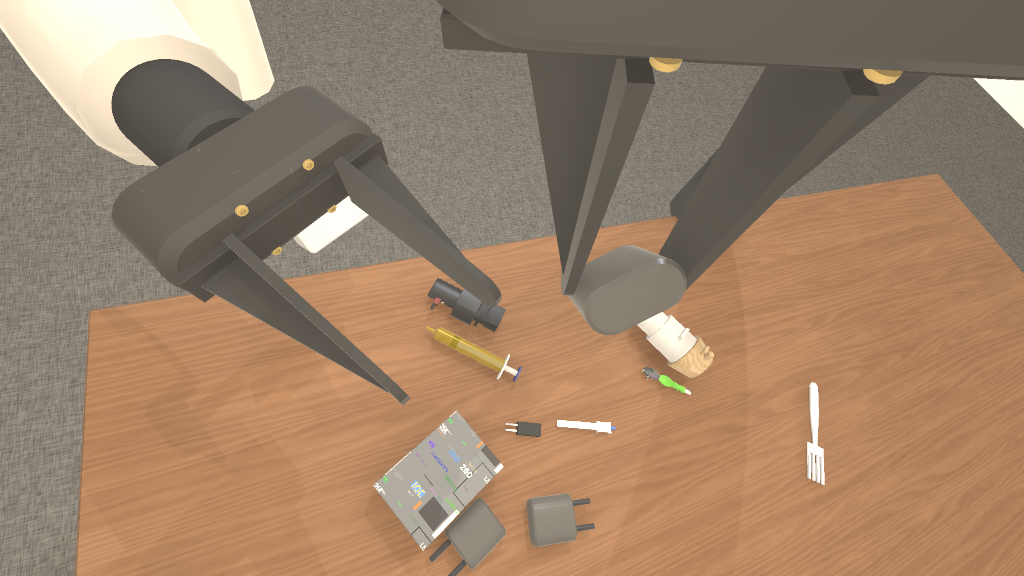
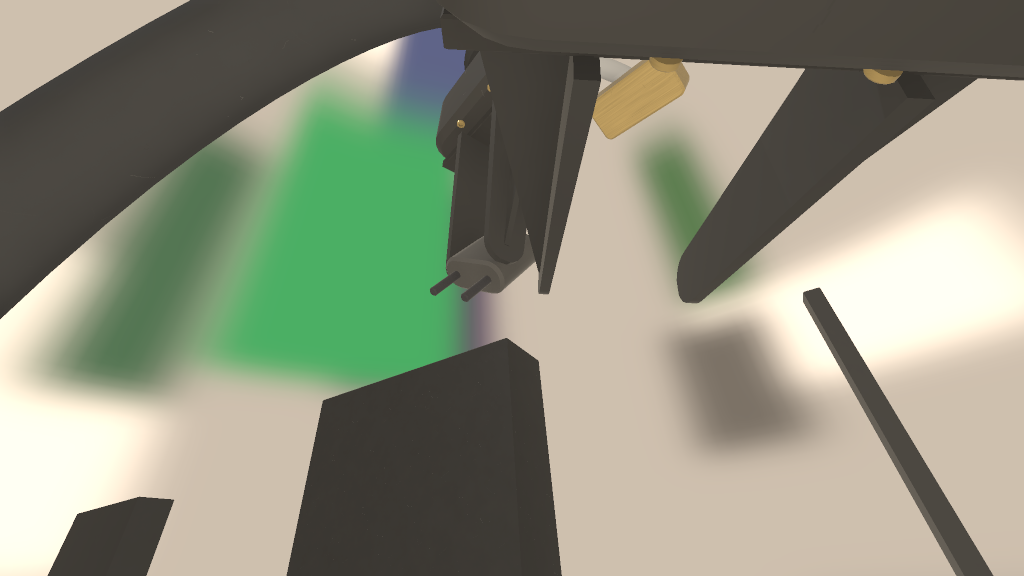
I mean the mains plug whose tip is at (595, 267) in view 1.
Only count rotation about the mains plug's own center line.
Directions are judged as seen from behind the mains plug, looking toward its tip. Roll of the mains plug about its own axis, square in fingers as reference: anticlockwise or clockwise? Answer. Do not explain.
anticlockwise
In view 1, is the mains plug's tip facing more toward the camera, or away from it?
away
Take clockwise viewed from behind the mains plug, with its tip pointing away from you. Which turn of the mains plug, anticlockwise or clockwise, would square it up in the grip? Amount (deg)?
31° clockwise
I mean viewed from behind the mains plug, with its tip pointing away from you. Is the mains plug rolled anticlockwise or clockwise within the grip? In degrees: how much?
31° anticlockwise
